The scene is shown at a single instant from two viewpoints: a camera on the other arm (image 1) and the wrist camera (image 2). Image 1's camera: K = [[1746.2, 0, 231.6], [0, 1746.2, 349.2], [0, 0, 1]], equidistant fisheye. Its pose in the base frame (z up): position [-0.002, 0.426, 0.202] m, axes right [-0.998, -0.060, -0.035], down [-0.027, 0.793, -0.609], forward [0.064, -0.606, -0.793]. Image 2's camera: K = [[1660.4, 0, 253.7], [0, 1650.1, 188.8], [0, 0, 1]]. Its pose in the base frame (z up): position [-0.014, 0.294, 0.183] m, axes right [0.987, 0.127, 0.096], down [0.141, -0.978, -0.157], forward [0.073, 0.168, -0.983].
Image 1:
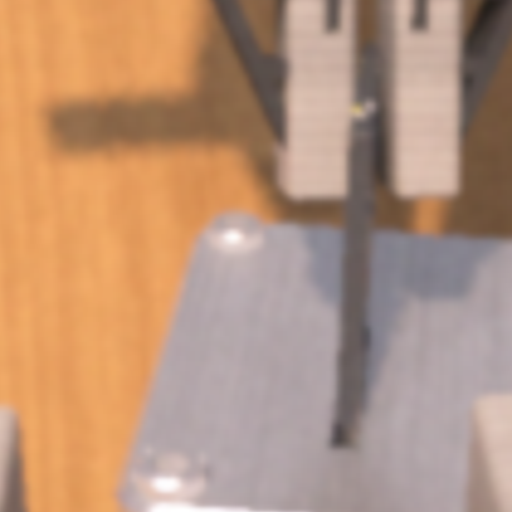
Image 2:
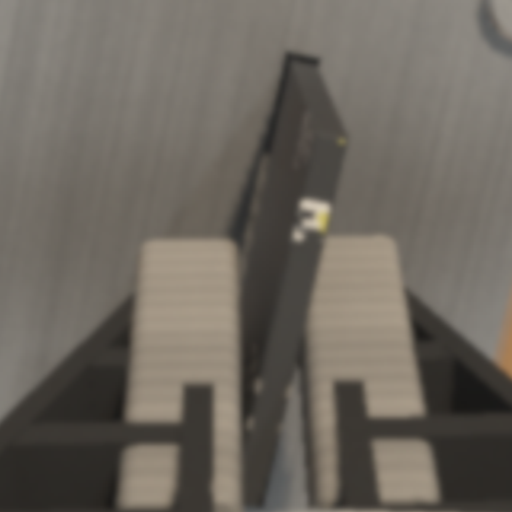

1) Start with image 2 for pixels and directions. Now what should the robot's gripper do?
It's lined up and straight, so push it straight in.

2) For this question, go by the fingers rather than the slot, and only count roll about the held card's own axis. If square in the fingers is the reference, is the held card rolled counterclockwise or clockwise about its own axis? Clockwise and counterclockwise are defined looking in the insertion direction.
clockwise
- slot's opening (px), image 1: [351, 383]
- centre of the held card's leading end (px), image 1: [352, 364]
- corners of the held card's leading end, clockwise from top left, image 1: [350, 307], [368, 309], [354, 427], [333, 425]
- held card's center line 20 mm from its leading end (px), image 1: [361, 194]
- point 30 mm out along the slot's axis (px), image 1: [365, 125]
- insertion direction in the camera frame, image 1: [-0.01, 0.86, 0.52]
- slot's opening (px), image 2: [270, 203]
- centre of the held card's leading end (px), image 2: [271, 209]
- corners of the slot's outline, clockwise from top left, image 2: [285, 50], [321, 57], [255, 349], [221, 343]
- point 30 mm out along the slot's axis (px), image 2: [284, 305]
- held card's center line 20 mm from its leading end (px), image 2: [281, 274]
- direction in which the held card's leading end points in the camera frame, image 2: [-0.02, -0.21, 0.98]
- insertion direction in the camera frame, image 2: [-0.02, -0.21, 0.98]
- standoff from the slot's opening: 2 mm
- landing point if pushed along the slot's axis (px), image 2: [270, 203]
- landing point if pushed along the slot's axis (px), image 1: [351, 383]
